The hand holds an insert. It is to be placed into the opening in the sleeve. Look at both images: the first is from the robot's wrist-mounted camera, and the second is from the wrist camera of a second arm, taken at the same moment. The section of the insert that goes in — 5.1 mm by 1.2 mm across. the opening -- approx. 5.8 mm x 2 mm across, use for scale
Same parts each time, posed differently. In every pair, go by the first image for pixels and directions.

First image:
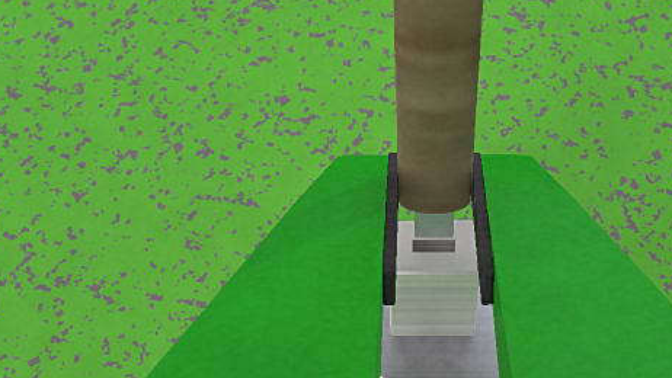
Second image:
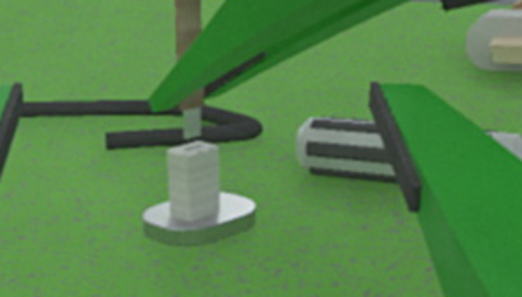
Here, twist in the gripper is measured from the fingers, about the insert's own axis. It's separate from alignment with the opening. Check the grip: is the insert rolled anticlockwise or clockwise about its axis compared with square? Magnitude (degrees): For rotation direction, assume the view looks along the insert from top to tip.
0.0°

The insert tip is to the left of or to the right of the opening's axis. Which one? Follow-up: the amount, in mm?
0.0 mm

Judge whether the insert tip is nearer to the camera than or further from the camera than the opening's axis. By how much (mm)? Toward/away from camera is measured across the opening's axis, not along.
0.0 mm

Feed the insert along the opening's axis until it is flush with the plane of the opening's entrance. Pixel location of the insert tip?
[433, 245]

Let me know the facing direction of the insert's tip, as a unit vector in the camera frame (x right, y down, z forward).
[0.00, 0.55, 0.83]

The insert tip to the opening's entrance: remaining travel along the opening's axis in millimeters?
3.2 mm

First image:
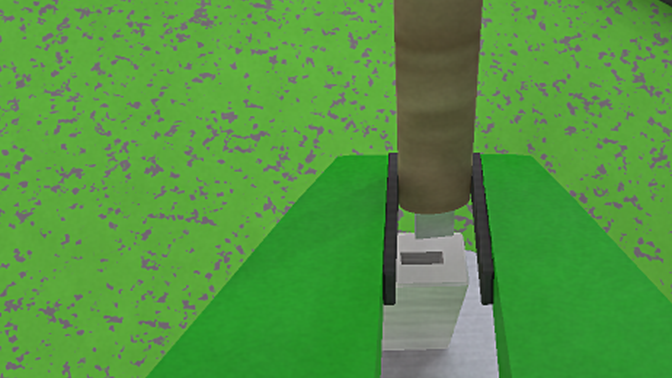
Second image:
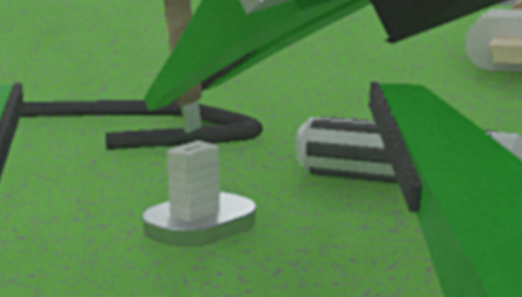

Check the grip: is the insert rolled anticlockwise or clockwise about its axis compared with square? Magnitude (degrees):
Anticlockwise, 6.5°

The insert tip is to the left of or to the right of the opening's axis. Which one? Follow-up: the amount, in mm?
Right, 0.8 mm

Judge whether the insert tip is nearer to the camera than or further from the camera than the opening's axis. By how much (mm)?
Further, 1.1 mm

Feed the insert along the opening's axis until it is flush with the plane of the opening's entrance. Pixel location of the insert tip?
[429, 253]

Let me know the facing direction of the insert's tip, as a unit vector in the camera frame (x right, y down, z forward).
[0.00, 0.55, 0.83]

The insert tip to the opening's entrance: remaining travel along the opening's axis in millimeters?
4.9 mm
